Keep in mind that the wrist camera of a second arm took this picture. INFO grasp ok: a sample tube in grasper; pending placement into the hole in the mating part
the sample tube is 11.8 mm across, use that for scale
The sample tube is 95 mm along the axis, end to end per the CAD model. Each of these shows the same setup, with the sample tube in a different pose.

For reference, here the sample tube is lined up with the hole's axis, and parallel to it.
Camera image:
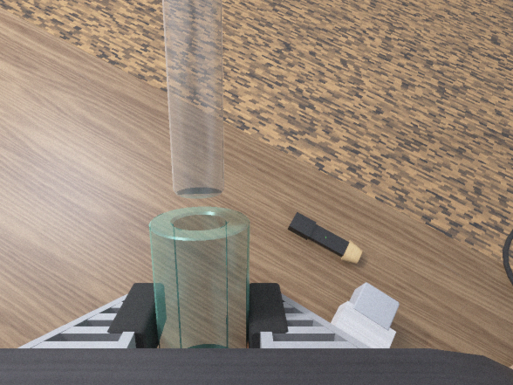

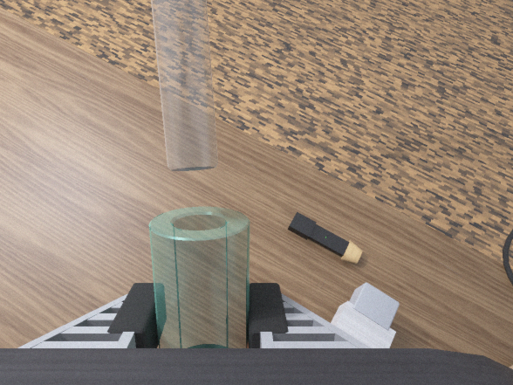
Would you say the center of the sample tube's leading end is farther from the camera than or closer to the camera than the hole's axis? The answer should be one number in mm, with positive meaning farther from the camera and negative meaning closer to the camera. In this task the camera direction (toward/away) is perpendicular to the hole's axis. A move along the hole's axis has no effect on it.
2.6
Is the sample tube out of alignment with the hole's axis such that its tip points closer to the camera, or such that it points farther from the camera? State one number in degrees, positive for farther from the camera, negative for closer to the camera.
-6
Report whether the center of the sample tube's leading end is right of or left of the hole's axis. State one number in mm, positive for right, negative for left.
-1.1
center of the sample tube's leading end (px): (193, 168)
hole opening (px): (200, 220)

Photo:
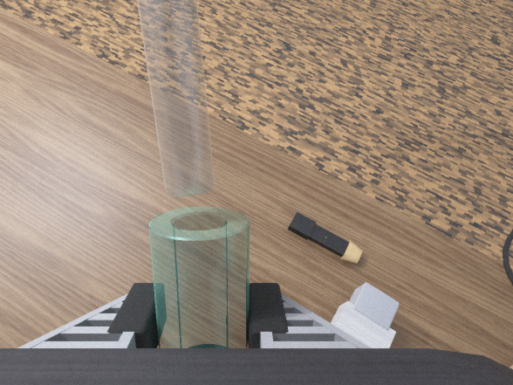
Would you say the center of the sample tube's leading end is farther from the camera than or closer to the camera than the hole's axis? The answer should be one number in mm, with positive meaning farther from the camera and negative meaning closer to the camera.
2.6
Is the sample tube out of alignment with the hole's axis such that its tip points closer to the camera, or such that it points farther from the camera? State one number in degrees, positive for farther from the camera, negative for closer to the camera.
2
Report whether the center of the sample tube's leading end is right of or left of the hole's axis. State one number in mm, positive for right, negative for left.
-1.9
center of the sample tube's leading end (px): (190, 189)
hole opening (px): (200, 220)

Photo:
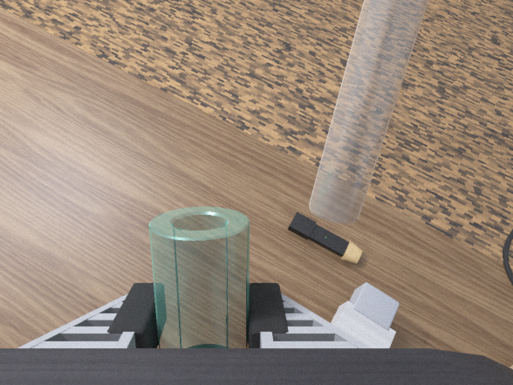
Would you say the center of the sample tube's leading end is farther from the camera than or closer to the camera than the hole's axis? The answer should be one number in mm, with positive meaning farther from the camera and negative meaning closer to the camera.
2.5
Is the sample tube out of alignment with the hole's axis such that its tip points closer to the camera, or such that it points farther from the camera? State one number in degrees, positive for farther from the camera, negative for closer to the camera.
1
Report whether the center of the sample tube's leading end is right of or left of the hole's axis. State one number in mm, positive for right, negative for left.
31.2
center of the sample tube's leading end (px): (332, 215)
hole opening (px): (200, 220)

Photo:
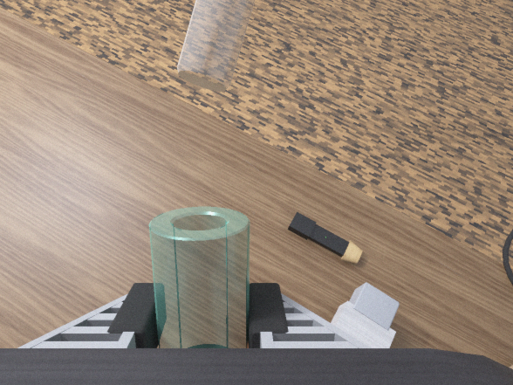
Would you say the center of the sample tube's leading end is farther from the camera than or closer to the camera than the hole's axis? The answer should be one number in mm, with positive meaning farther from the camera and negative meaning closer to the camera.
0.8
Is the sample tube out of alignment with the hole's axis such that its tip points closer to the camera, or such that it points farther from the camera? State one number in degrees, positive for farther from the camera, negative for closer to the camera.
-12
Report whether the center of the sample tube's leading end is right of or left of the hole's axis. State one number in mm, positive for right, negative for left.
1.6
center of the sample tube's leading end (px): (202, 81)
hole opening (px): (200, 220)

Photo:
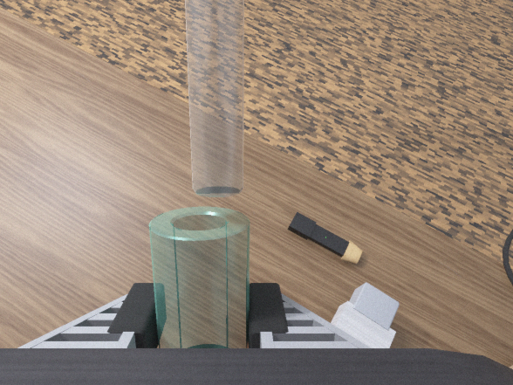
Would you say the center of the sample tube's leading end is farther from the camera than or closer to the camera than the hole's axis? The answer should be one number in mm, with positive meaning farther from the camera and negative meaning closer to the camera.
-0.4
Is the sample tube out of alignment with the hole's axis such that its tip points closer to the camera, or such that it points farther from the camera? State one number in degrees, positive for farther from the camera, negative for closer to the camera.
0
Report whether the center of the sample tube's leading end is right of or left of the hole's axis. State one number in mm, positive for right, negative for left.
4.4
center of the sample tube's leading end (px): (218, 191)
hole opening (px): (200, 220)

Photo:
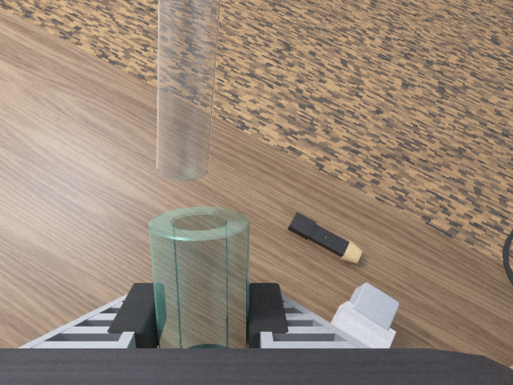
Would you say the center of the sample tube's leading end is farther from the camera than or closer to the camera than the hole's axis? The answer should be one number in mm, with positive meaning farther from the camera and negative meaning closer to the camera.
2.2
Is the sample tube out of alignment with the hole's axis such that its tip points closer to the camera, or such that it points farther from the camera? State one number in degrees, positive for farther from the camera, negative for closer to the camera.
9
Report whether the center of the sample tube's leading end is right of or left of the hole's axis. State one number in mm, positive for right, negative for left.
-3.6
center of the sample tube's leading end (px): (182, 172)
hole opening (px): (200, 220)
